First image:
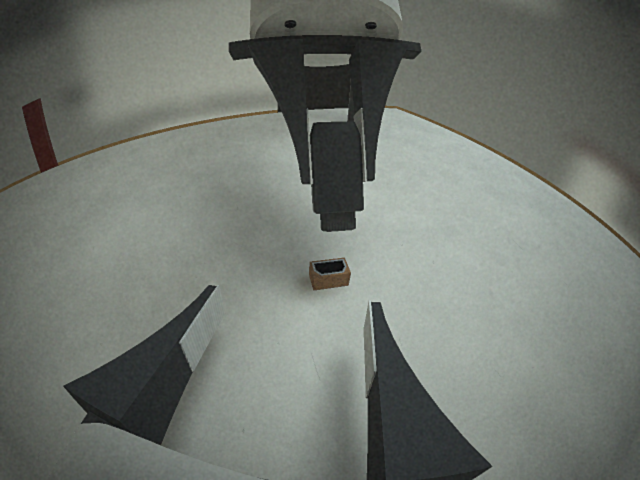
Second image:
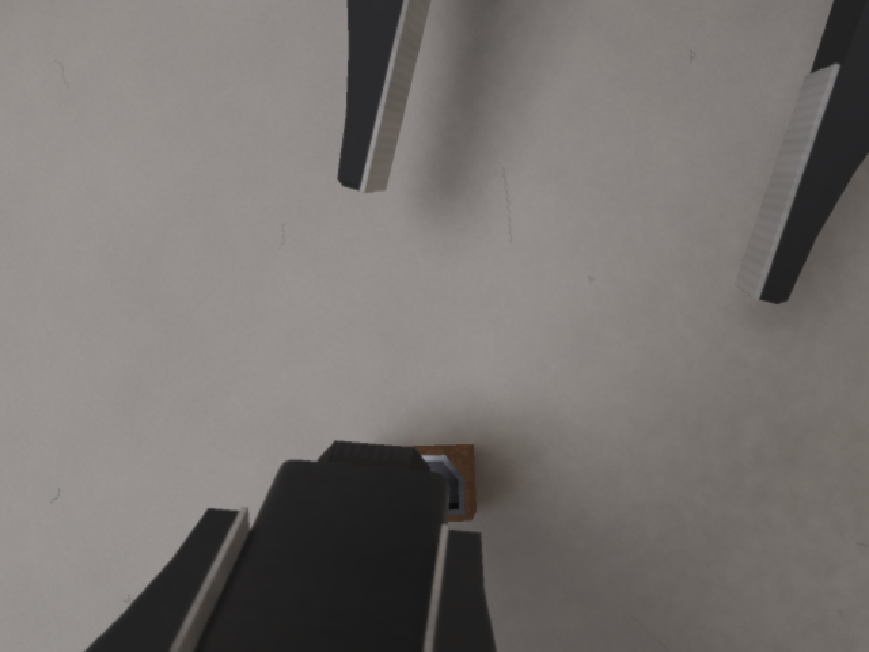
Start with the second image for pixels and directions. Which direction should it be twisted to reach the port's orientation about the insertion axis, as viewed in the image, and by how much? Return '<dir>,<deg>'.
counterclockwise,8

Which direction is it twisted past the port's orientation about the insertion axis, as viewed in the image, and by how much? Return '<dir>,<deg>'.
clockwise,8

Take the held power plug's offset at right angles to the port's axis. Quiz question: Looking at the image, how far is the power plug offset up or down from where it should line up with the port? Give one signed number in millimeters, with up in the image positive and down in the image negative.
+6.5 mm

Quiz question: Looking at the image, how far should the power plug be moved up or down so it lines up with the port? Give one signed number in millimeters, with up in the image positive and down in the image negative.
-6.5 mm

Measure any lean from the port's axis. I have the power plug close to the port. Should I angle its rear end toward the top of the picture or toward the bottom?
Top

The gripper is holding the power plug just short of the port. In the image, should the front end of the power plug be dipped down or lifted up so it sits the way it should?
down

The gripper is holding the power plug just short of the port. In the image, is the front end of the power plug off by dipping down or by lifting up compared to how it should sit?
up
